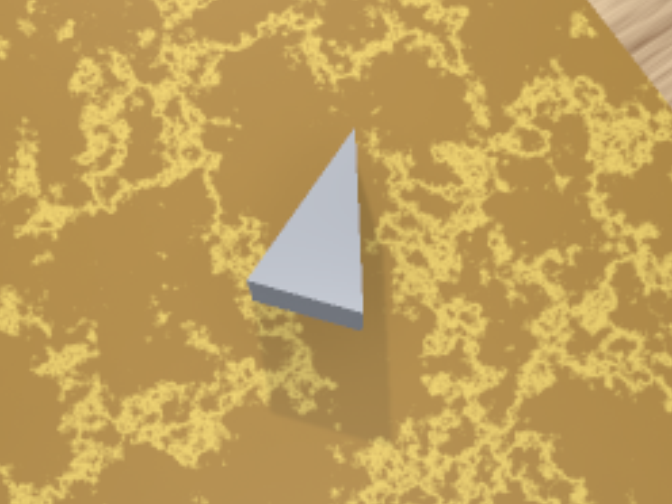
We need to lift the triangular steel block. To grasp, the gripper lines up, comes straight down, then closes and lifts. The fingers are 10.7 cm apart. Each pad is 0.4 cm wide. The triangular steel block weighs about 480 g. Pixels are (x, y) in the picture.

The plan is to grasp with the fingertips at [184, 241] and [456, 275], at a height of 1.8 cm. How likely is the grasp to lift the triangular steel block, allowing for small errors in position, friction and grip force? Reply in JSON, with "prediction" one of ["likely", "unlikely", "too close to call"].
{"prediction": "likely"}
